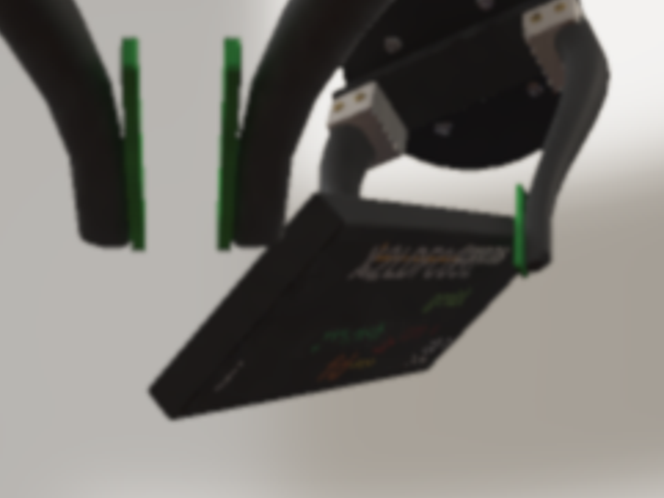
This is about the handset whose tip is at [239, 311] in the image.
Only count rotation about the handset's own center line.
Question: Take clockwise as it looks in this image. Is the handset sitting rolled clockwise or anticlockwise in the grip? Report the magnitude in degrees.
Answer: Anticlockwise, 26 degrees
